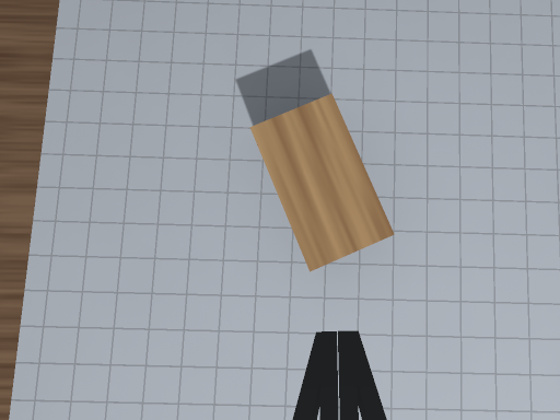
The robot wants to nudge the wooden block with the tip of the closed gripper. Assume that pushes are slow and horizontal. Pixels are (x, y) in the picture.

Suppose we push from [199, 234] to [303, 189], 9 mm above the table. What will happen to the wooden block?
It slides along with almost no turn.
